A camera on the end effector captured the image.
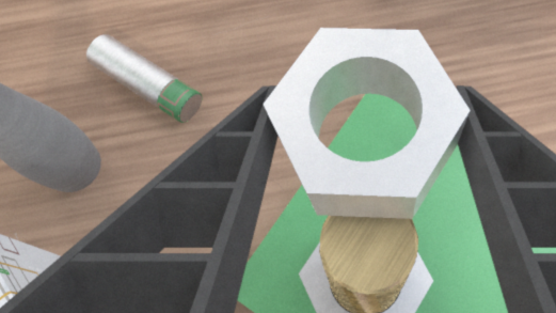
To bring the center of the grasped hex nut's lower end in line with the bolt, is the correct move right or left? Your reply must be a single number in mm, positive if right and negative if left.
0.1

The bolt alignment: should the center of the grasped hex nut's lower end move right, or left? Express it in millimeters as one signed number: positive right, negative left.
0.1

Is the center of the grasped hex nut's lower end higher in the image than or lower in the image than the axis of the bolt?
higher

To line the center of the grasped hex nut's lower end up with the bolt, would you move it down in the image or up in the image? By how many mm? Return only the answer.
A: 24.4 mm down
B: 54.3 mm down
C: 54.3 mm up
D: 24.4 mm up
A

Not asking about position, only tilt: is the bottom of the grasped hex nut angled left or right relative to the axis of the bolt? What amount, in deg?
right, 2°

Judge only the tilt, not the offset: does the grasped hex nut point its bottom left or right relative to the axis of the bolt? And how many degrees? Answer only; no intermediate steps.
right, 2°

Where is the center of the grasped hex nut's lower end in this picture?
(368, 139)

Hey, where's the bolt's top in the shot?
(368, 241)

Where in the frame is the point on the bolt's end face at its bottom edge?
(369, 290)

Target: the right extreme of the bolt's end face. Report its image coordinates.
(415, 241)

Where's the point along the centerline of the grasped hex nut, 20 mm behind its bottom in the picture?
(365, 107)

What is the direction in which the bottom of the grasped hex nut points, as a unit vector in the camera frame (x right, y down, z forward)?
[0.04, 0.40, 0.92]

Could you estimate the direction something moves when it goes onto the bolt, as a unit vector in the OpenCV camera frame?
[0.00, 0.40, 0.92]

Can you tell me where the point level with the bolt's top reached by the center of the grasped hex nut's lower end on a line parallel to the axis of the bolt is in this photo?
(367, 143)

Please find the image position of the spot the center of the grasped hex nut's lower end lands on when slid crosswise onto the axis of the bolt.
(369, 239)
